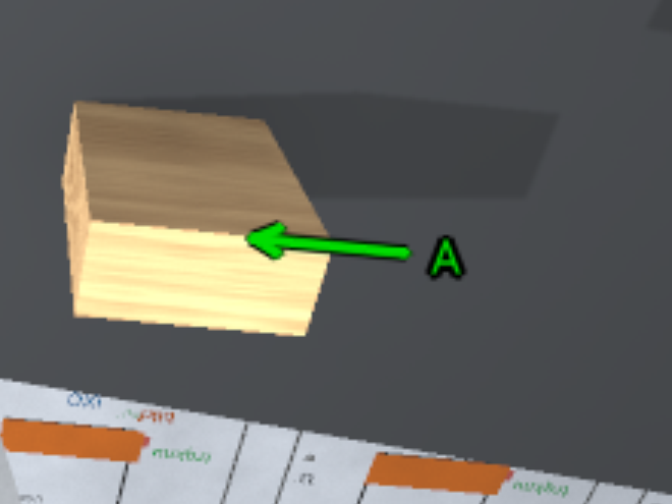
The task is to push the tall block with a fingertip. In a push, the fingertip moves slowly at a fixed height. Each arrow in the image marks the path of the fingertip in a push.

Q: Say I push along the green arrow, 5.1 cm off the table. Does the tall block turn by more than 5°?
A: No.
